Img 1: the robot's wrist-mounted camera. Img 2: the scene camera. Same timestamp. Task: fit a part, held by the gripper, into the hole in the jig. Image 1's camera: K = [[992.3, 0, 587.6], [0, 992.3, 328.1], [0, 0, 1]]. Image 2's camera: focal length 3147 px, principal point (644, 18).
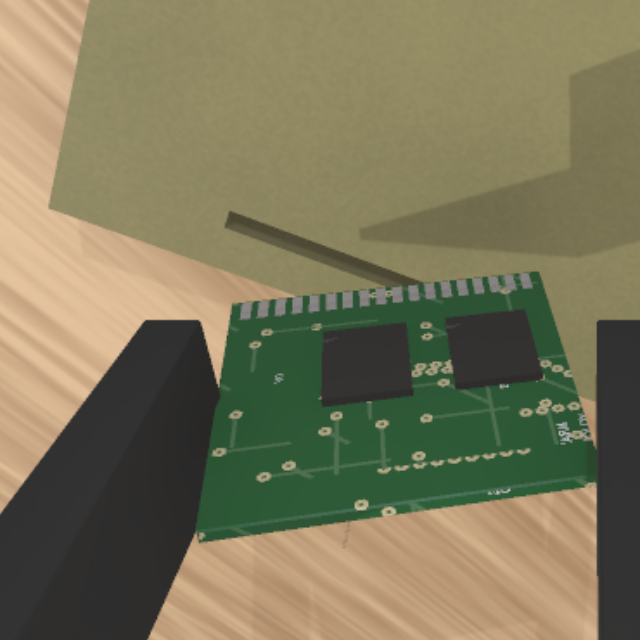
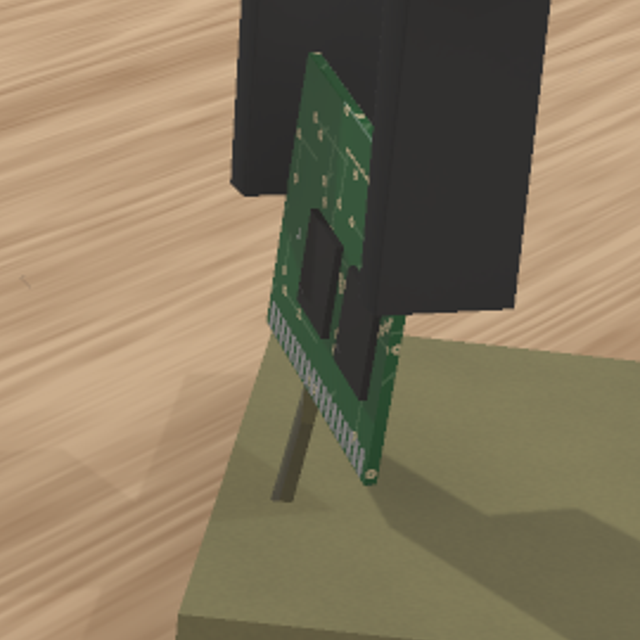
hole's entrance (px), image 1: (374, 273)
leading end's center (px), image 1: (390, 291)
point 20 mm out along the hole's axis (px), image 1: (350, 364)
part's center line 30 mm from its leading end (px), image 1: (402, 447)
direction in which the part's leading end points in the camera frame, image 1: [-0.20, -0.56, 0.81]
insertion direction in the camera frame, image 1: [-0.04, -0.56, 0.82]
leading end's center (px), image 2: (319, 401)
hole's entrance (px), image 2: (299, 438)
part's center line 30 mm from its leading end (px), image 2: (354, 187)
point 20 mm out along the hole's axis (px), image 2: (313, 287)
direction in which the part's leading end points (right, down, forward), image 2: [-0.18, 0.90, 0.40]
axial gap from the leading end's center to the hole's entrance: 6 mm
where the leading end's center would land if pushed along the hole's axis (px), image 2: (314, 447)
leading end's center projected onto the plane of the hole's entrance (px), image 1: (396, 266)
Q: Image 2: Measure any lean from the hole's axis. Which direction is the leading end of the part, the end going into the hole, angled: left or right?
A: left
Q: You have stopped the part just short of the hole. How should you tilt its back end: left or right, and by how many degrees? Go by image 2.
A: Left, 3°
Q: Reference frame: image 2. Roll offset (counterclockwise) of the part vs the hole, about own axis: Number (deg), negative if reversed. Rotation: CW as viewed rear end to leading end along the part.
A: +26
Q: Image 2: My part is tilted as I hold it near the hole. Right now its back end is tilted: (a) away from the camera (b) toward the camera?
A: b
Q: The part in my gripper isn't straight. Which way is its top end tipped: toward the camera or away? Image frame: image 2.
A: Toward the camera.
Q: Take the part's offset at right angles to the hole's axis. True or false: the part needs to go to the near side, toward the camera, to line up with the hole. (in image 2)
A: False
